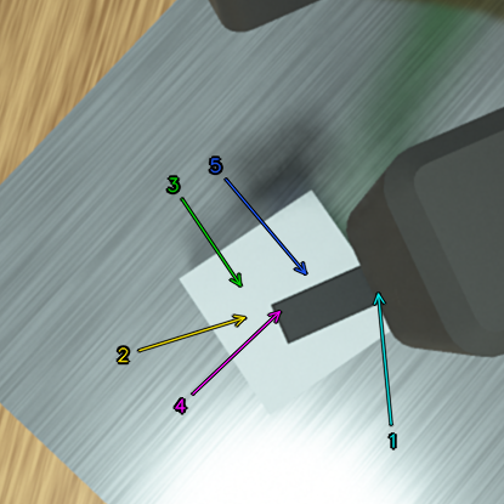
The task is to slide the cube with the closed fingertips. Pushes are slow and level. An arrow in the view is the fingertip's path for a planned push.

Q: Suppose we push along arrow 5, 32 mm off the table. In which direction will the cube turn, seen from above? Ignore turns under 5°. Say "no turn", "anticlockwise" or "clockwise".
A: clockwise
